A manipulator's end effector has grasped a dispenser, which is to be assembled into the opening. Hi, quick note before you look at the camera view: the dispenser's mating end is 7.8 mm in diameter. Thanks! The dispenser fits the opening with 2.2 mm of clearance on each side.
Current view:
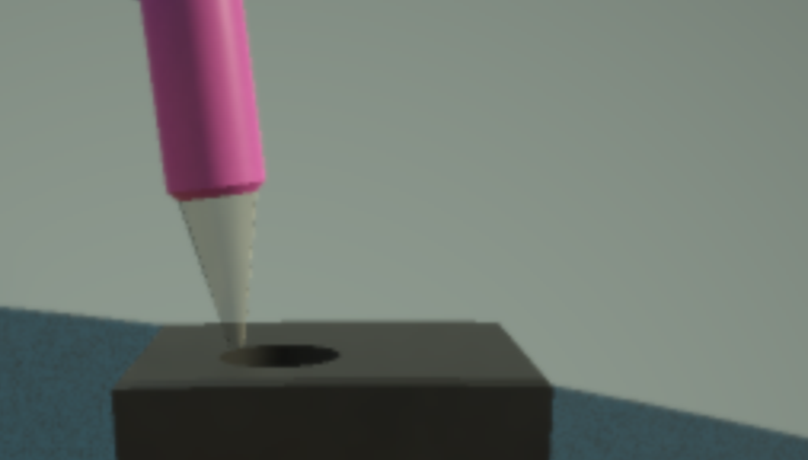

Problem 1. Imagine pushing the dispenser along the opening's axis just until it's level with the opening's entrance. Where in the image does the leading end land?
(237, 357)
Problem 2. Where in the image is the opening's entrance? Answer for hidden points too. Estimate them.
(279, 355)
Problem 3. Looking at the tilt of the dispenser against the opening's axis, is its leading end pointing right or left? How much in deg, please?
5 deg right
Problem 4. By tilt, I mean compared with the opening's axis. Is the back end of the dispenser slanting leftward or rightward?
It slants leftward.
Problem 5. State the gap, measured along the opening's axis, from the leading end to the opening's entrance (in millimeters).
1.3
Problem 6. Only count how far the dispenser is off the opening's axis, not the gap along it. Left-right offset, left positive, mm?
4.2 mm
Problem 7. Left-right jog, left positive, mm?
-4.2 mm
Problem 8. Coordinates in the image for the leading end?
(236, 345)
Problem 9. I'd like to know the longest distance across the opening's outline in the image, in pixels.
121
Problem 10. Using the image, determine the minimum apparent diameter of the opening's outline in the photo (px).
23
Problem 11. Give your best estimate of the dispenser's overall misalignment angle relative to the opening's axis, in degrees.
5
